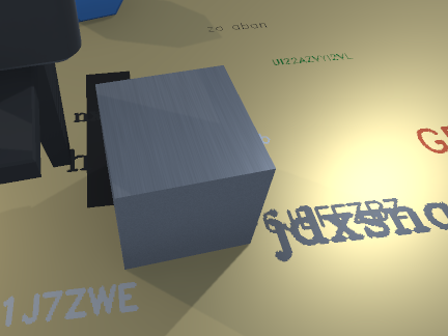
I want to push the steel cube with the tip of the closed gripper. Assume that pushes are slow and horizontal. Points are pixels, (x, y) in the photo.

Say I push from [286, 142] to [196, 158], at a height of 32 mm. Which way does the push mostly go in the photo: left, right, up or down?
left

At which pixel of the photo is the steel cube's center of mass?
[174, 166]

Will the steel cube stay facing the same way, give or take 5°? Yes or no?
Yes
